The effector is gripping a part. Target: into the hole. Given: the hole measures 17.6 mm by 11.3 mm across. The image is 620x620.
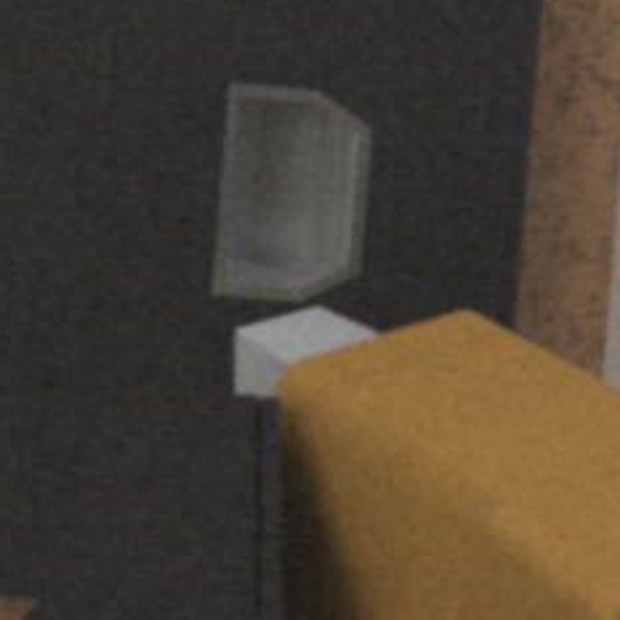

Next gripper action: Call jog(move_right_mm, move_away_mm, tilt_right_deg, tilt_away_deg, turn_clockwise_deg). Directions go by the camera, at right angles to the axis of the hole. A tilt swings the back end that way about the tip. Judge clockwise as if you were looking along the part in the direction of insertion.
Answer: jog(0.2, -1.9, -34, -4, 5)
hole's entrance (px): [293, 194]
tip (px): [301, 435]
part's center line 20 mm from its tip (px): [502, 577]
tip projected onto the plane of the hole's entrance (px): [291, 215]
